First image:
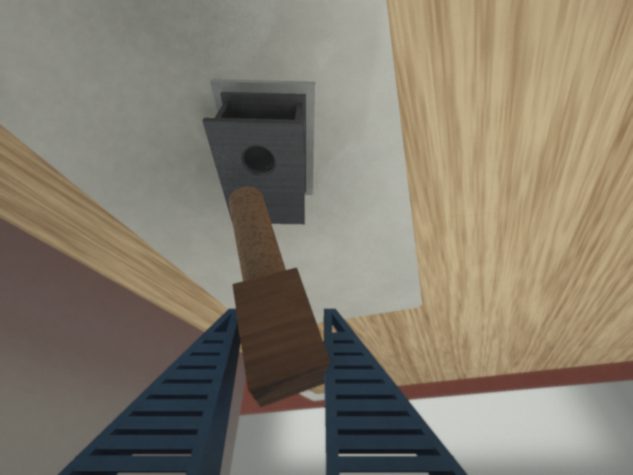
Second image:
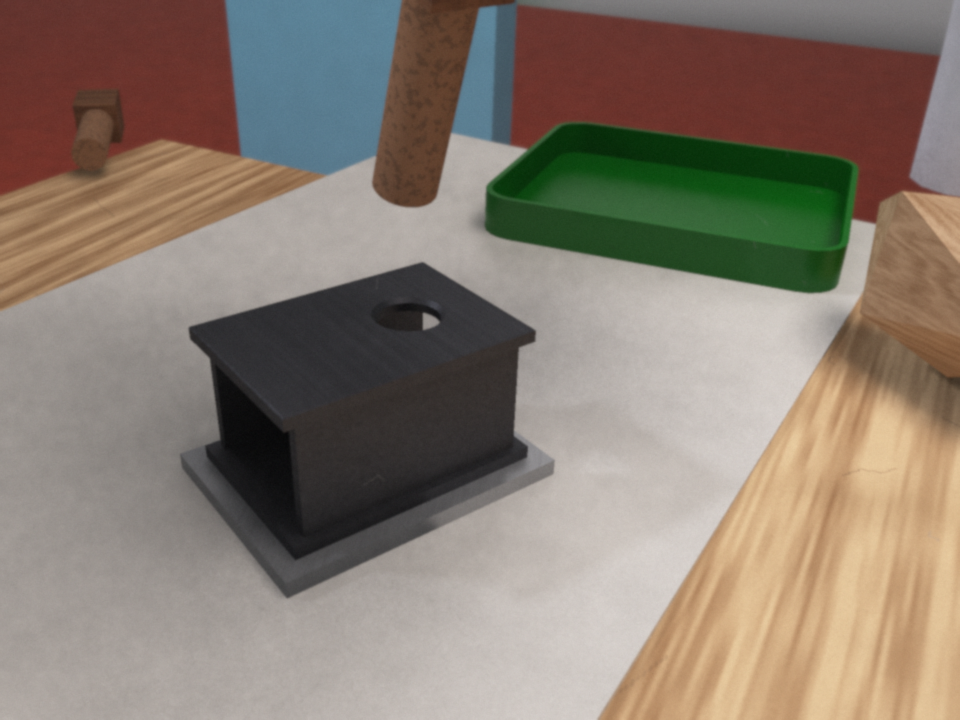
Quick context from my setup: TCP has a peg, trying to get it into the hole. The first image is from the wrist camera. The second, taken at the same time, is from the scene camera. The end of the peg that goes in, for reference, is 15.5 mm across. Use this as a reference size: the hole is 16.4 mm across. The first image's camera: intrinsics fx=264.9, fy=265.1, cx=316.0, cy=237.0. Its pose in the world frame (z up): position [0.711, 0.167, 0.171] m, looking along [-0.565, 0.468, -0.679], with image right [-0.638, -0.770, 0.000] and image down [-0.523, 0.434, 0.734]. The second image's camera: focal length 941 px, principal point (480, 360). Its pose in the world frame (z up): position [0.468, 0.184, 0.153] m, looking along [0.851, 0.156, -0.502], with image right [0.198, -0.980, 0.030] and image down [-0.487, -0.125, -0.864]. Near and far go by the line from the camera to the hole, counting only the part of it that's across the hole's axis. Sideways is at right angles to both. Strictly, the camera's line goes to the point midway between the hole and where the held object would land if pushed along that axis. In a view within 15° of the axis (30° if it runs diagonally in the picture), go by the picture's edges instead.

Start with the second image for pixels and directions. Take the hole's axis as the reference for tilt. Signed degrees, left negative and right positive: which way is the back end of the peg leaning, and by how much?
+10°
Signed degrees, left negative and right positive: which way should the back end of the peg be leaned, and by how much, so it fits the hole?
-10°
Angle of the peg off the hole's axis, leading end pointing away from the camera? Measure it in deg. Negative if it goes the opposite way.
16
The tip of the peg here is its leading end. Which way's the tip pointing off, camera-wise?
Away from the camera.
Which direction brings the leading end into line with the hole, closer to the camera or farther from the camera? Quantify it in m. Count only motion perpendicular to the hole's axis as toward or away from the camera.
0.0007 m closer
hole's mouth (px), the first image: (258, 161)
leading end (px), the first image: (246, 200)
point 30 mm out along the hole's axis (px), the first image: (249, 196)
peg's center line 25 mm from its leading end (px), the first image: (256, 239)
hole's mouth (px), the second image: (408, 313)
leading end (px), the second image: (404, 186)
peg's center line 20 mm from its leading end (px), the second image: (419, 113)
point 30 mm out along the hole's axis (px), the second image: (407, 200)
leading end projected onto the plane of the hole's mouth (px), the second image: (406, 312)
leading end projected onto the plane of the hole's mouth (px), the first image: (257, 161)
